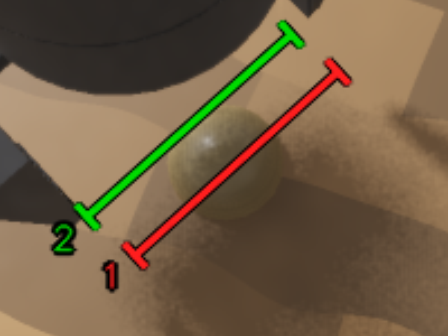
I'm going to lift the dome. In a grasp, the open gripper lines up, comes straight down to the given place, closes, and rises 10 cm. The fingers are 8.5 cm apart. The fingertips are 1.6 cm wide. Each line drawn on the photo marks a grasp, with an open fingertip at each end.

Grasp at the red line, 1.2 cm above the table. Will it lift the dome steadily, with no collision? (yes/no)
no
